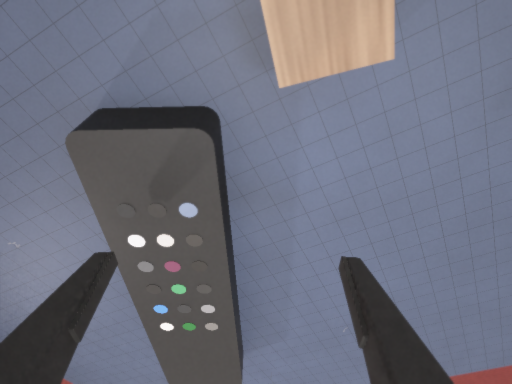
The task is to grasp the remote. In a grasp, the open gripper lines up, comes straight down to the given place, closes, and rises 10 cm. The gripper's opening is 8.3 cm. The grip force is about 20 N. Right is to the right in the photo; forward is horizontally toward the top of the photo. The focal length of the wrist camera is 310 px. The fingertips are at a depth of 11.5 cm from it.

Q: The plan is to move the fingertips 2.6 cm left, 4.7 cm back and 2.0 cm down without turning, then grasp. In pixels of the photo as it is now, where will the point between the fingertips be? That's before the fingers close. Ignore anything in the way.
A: [185, 291]

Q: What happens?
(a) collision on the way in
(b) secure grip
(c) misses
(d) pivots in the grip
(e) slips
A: b

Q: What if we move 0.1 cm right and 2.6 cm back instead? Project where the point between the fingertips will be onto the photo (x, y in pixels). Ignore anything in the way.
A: [233, 301]

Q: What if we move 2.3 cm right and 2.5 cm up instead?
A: [294, 321]
